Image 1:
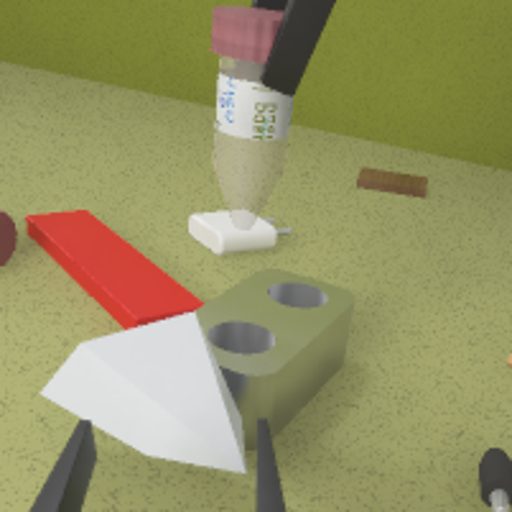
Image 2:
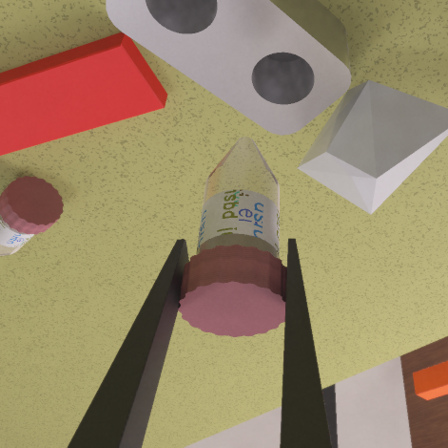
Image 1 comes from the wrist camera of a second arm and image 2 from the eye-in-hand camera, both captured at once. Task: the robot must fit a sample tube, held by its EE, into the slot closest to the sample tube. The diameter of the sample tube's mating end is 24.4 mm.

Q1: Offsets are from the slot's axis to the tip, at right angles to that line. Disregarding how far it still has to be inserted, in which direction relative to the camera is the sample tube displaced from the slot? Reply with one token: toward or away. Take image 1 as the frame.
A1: away
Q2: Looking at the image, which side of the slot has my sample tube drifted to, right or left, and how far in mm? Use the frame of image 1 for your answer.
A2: Left, 3 mm
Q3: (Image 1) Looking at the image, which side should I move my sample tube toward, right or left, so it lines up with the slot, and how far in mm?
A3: Right, 3 mm
